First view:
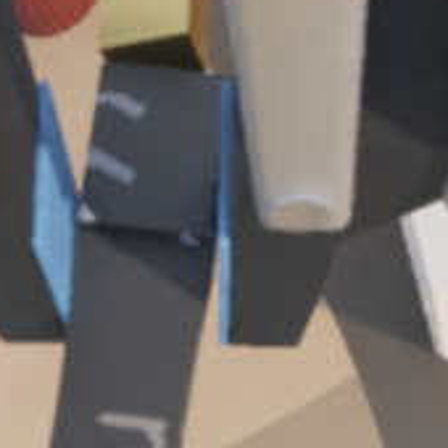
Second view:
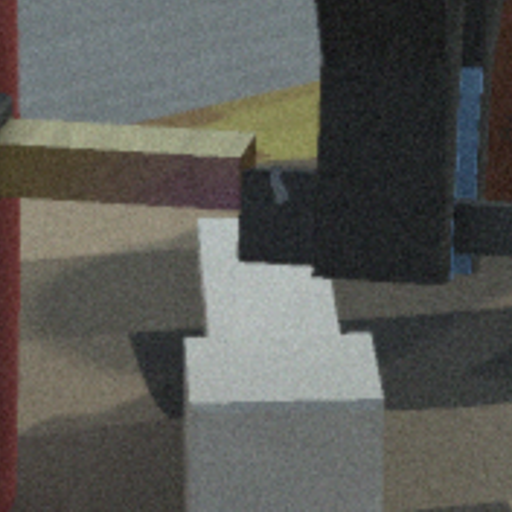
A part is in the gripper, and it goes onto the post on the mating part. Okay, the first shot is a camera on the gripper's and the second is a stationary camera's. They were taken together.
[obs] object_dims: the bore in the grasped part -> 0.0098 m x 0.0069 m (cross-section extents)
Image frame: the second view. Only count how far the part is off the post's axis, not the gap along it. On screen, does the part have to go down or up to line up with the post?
Up
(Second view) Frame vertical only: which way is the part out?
Toward the bottom
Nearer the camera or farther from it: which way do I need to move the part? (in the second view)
Nearer the camera.
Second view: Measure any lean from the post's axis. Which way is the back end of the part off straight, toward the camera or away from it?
Toward the camera, by 7°.
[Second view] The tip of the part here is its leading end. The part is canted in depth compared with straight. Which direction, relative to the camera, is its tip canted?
Away from the camera
